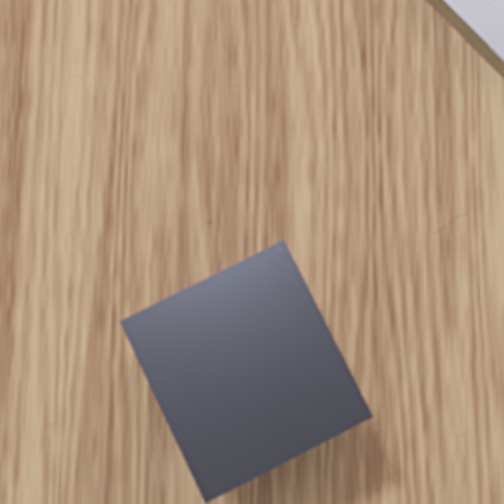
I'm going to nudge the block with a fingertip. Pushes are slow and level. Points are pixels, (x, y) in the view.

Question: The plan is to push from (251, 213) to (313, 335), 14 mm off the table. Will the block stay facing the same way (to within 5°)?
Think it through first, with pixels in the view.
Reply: In the view, it goes mostly down.
The center of mass is at (251, 367).
The push's line passes right of the center of mass.
Pushing down, right of the center of mass, turns it clockwise.
Answer: No.
